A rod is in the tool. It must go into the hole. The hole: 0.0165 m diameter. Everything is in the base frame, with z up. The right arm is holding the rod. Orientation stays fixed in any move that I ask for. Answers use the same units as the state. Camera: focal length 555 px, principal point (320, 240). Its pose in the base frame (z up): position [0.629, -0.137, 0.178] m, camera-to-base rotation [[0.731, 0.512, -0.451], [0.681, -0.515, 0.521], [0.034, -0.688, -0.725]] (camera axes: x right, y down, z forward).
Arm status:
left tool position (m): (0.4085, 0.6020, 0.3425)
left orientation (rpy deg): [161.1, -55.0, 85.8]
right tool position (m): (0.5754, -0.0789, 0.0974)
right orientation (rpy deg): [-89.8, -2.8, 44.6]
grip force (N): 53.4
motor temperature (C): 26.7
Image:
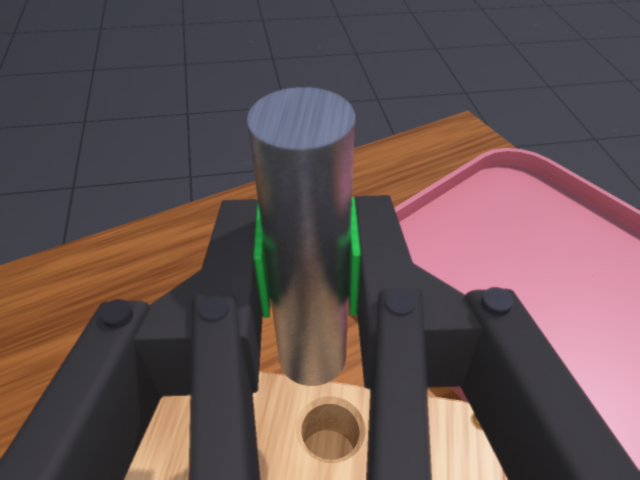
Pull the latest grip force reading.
53.4 N
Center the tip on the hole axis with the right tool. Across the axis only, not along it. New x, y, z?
(0.5806, -0.0757, 0.0974)
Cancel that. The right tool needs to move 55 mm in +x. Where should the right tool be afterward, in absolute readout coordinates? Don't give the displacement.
(0.6304, -0.0789, 0.0974)
